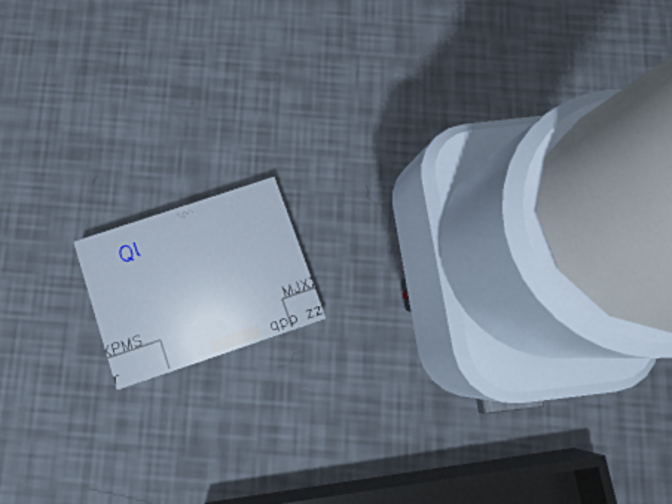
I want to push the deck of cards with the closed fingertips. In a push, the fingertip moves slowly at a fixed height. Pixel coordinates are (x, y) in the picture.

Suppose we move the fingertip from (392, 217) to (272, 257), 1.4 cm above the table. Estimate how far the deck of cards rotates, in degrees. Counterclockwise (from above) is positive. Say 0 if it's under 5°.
0
